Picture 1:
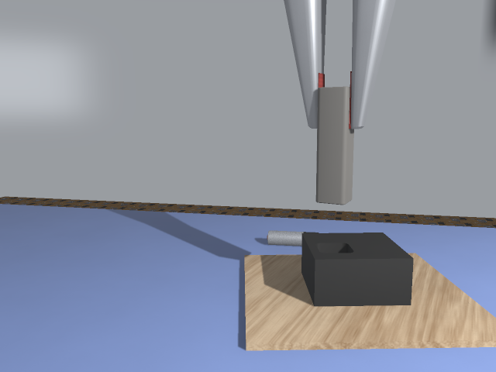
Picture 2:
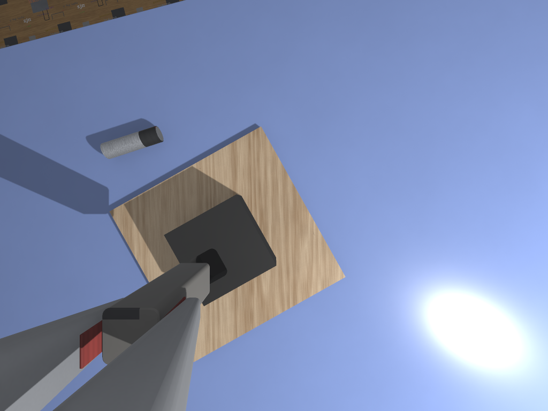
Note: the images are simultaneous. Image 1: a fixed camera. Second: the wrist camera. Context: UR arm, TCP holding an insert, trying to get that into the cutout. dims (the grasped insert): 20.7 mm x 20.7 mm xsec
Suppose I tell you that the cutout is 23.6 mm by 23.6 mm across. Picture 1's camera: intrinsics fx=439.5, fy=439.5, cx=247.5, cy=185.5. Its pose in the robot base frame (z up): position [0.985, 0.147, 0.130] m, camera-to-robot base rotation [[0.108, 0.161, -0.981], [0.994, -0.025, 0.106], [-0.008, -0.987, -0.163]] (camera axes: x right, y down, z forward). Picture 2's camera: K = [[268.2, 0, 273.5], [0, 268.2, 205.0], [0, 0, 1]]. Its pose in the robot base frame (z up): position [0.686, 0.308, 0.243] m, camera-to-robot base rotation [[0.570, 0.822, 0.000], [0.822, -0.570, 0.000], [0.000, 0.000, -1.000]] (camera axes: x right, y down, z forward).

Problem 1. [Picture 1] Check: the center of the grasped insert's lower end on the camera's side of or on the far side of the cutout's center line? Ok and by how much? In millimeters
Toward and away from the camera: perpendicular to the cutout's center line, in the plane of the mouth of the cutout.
Far side, 0.7 mm
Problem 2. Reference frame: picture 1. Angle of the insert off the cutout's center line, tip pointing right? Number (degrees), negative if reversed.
0.0
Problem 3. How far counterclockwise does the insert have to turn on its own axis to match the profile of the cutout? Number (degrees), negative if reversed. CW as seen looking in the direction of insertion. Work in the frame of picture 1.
29.3
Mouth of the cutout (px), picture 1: [334, 247]
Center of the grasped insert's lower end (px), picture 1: [334, 201]
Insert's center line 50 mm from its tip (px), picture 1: [335, 128]
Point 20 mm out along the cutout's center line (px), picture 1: [335, 220]
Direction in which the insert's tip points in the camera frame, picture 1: [0.01, 0.99, 0.16]
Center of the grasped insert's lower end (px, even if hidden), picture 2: [193, 278]
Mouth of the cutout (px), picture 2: [208, 267]
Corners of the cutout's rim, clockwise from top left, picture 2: [187, 261], [214, 246], [229, 273], [202, 288]
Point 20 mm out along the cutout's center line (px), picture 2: [201, 274]
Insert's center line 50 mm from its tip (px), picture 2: [161, 308]
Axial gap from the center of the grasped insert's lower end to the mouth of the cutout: 33.2 mm
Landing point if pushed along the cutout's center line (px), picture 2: [206, 267]
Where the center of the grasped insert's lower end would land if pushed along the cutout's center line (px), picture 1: [332, 247]
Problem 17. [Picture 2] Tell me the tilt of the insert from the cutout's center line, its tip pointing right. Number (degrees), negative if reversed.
0.0
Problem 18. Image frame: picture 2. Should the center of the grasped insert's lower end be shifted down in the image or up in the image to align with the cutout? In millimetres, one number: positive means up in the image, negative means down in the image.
-0.3
